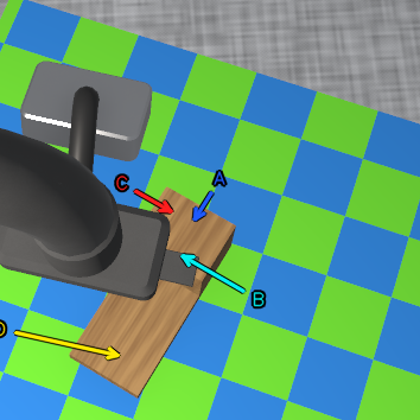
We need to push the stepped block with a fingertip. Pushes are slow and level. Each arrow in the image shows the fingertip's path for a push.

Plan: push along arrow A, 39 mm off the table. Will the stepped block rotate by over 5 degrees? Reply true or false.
false
